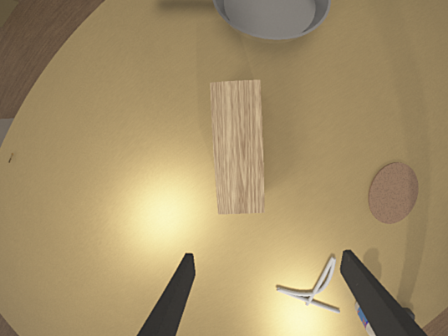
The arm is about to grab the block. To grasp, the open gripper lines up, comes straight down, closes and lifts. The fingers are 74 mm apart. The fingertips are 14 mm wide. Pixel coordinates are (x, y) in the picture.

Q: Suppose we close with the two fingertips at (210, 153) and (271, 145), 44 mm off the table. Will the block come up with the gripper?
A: Yes
